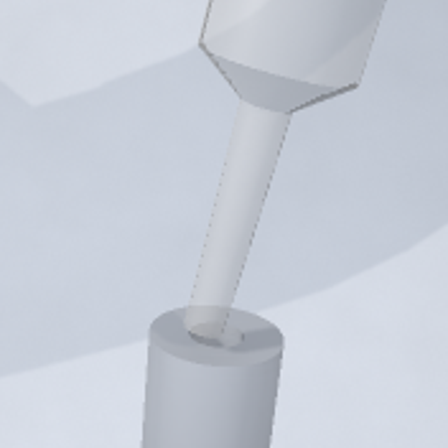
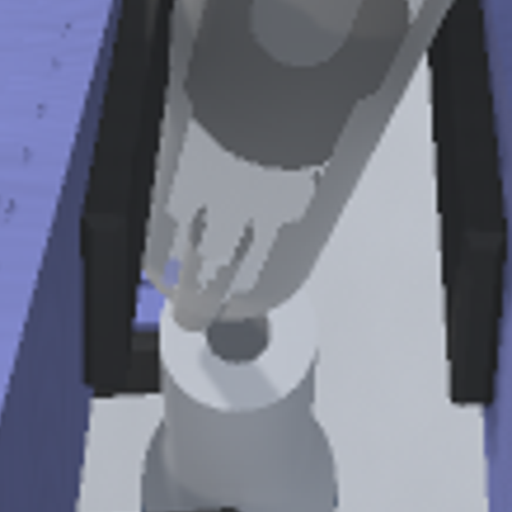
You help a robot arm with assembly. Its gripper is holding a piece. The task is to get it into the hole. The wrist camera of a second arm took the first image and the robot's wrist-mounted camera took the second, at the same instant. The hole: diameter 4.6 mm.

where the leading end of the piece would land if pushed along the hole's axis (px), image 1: (201, 349)
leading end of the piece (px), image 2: (193, 309)
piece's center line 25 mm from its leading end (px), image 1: (292, 12)
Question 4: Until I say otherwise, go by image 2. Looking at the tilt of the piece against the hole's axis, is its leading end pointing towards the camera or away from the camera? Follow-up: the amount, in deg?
away, 9°
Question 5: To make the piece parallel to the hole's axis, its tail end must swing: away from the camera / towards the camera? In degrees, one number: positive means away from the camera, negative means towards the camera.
9
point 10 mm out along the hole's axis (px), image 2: (237, 269)
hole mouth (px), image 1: (216, 334)
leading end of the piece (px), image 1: (203, 329)
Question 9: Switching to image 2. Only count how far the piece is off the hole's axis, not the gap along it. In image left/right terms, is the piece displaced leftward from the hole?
Yes
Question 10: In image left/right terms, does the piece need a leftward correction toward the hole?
No
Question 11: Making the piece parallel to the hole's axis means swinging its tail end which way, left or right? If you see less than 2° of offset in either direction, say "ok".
left
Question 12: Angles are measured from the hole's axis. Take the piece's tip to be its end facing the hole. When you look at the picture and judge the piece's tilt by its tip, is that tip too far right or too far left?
The tip is too far left.
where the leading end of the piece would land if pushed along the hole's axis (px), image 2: (194, 319)
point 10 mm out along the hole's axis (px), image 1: (228, 221)
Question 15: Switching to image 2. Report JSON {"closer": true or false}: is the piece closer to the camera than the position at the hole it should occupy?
{"closer": false}
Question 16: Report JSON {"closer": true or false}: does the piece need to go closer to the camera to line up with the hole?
{"closer": true}
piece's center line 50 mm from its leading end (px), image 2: (289, 47)
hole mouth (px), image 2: (238, 331)
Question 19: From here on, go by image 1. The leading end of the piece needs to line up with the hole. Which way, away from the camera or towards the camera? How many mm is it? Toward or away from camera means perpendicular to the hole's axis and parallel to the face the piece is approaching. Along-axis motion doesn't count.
away, 3.0 mm
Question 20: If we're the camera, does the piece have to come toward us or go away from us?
away from us
